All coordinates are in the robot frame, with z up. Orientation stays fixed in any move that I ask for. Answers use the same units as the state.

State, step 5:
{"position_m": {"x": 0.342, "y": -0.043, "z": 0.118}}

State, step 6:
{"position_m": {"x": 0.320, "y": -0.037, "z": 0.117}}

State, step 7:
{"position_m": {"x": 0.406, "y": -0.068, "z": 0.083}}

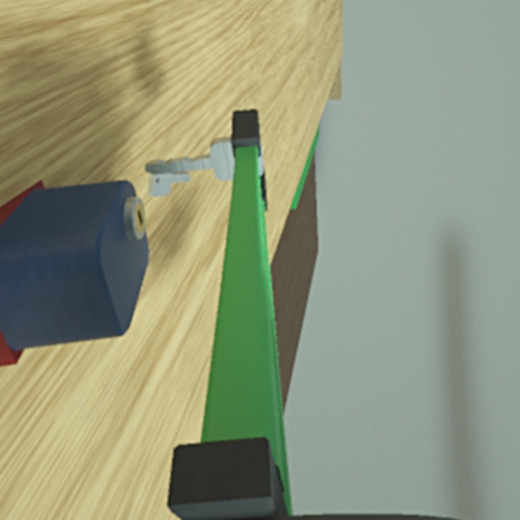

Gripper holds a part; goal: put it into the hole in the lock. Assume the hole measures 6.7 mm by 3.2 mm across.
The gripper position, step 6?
{"x": 0.320, "y": -0.037, "z": 0.117}
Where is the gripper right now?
{"x": 0.406, "y": -0.068, "z": 0.083}
